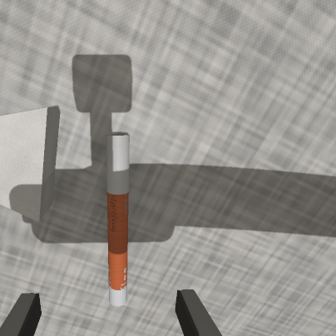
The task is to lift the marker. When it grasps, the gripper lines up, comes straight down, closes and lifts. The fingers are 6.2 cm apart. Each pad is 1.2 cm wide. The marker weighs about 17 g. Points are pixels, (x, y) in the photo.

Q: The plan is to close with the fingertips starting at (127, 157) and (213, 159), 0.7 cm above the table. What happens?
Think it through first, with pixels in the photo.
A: Way in: a finger hits the marker at (118, 166).
Answer: A finger hits the marker on the way in.
